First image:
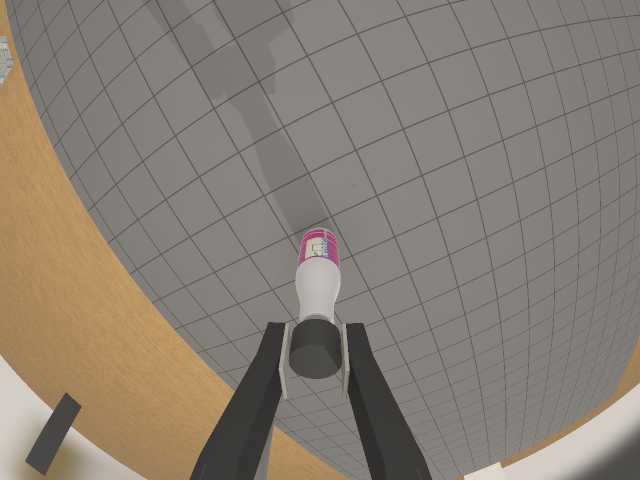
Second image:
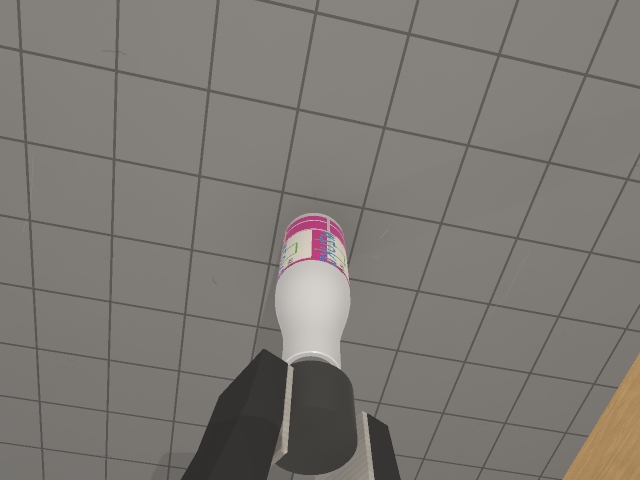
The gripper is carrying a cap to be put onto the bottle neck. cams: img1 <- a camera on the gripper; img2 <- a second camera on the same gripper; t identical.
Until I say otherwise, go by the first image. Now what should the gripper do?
It's lined up and straight, so slide it straight on.
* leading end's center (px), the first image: (316, 336)
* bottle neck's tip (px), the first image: (316, 326)
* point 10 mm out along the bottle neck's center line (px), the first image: (316, 338)
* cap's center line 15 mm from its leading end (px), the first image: (315, 357)
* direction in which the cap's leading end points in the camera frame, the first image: [0.00, -0.43, 0.90]
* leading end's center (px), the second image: (311, 393)
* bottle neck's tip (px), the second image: (310, 376)
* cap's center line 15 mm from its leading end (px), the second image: (310, 432)
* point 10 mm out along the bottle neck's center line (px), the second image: (310, 399)
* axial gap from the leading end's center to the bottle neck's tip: 0.79 cm
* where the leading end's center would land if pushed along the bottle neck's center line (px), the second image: (311, 375)
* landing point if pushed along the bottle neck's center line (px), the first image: (316, 326)
